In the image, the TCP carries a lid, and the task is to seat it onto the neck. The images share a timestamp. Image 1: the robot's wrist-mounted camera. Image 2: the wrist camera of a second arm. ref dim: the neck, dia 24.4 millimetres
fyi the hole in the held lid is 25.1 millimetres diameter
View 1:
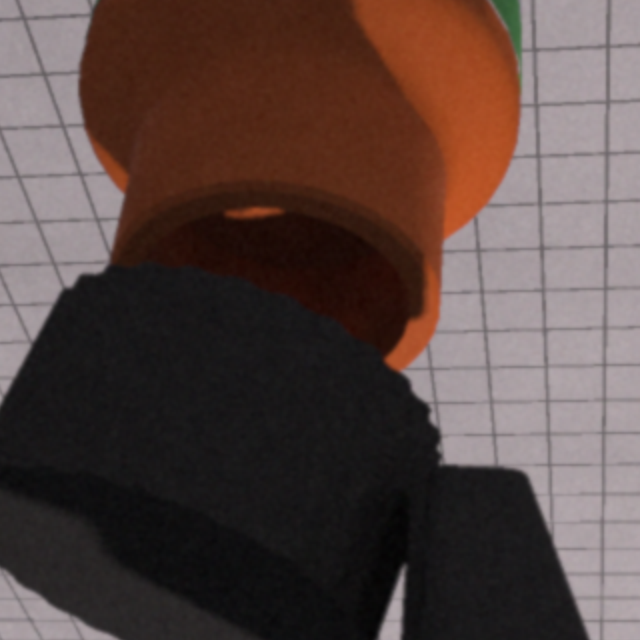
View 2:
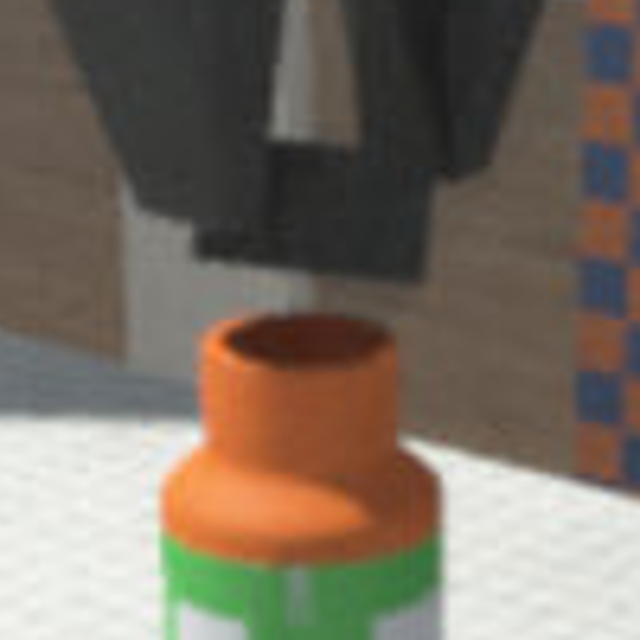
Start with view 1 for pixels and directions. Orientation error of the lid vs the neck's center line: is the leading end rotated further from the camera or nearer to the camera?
nearer
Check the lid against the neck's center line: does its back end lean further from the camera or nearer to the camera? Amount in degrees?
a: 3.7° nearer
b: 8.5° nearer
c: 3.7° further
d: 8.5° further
d
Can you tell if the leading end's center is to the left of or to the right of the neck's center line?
left
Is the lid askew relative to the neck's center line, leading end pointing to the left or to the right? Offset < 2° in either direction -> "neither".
right
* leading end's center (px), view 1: (244, 394)
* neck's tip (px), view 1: (273, 304)
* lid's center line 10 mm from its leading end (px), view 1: (190, 517)
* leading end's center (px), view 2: (306, 271)
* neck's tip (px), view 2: (300, 338)
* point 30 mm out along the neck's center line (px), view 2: (297, 96)
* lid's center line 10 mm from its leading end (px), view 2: (315, 189)
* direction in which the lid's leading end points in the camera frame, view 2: [-0.11, 0.99, 0.12]
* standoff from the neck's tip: 8.3 mm
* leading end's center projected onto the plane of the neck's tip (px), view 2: (307, 336)
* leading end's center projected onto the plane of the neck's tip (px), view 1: (257, 304)
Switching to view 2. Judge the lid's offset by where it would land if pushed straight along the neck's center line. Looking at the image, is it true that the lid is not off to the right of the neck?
No
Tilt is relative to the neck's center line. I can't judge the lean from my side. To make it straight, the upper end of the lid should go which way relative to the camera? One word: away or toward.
toward
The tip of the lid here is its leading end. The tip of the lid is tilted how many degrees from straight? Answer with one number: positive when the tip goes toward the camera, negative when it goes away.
+14.8°
